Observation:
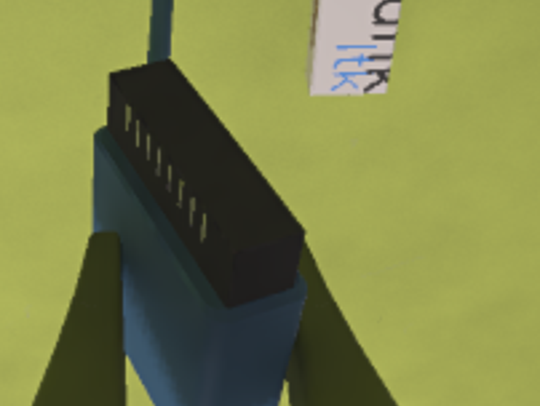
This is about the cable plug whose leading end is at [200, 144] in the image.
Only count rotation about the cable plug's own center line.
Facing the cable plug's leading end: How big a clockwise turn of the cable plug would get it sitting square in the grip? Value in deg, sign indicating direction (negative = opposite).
+22
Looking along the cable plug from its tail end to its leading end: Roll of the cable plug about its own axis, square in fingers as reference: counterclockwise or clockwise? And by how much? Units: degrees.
clockwise, 22 degrees
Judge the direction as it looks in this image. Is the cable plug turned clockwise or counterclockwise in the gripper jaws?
counterclockwise
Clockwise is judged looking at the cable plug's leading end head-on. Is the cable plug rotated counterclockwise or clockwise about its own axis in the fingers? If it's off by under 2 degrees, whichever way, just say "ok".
counterclockwise
